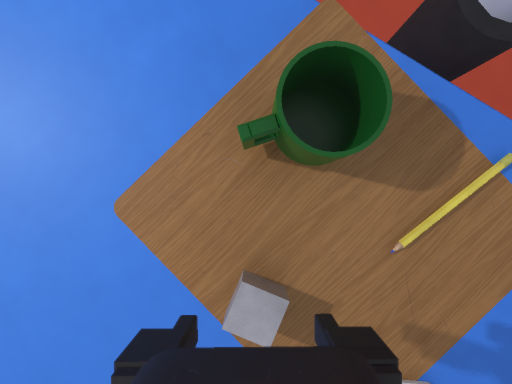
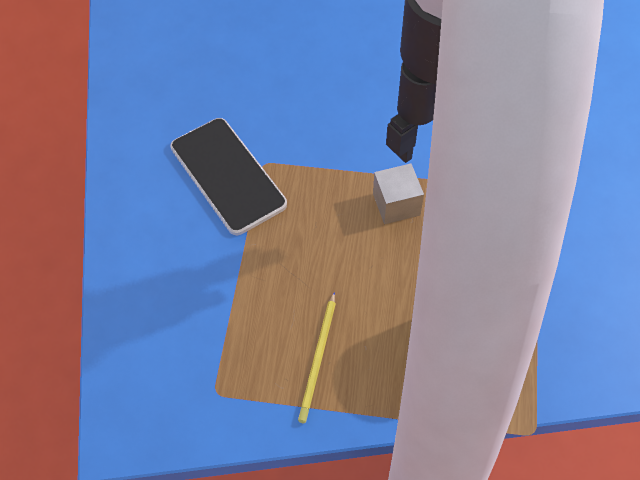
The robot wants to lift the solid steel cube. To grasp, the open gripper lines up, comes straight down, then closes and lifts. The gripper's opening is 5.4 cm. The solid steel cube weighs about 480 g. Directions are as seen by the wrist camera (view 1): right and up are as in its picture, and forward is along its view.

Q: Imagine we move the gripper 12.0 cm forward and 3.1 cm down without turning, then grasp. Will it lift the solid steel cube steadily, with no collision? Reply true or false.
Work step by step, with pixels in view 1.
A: Open fingertips: [222, 309] and [289, 308]
Their height above the table: 2.5 cm
Way in: clear.
The fingers overlap it by 1.4 cm from their tips.
Width at the pads: 4.7 cm
Once gripped, the pads press on it about 15° from head-on.
Weight: about 480 g
Center of mass: [255, 306], 0.1 cm horizontally from the middle of where it's gripped
The pads can hold that.
Answer: true

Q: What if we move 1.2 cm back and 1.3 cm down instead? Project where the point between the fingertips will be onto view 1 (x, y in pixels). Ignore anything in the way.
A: [256, 368]

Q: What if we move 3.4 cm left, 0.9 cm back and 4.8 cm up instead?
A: [179, 226]

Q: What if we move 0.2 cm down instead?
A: [256, 333]

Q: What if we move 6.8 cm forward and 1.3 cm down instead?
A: [256, 308]
